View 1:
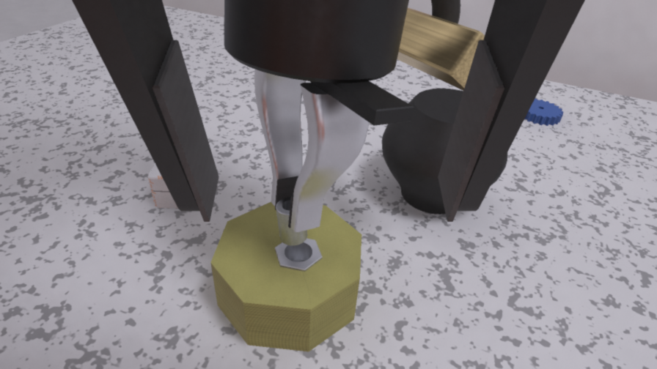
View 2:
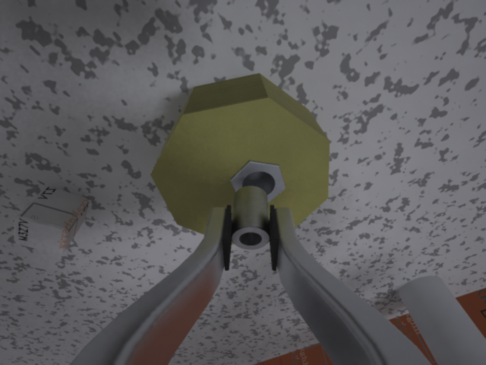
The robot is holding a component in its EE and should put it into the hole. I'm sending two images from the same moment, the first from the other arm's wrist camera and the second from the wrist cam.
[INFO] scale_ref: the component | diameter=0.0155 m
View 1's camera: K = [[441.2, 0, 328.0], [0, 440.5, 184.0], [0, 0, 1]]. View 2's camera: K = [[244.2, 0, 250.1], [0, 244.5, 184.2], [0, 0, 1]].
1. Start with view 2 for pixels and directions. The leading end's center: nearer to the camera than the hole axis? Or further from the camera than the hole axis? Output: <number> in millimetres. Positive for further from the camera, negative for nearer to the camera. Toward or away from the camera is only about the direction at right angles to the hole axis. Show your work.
View 2: leading end at (250, 198), hole at (258, 185)
View 1: leading end at (293, 236), hole at (298, 251)
Let g be the gap along the axis, d the offset away from view 2's camera, and s the offset to the right in view 2
s ≈ -4.6 mm
In view 2 it looks 5.5 mm out along the axis: 0.62 g + 0.78 d + 0.02 s = 5.5
In view 1 it looks 8.7 mm out along the axis: 0.7 g - 0.39 d - 0.6 s = 8.7
Solving: g = 8.6 mm, d = 0.3 mm
Final answer: 0.3
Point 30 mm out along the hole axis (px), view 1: (299, 211)
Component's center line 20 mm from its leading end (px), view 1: (290, 208)
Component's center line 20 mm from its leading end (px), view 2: (250, 234)
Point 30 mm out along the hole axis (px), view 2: (265, 232)
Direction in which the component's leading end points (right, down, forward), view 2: [0.00, -0.67, 0.75]
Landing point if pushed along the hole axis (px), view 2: (249, 186)
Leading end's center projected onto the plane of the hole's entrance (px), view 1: (293, 247)
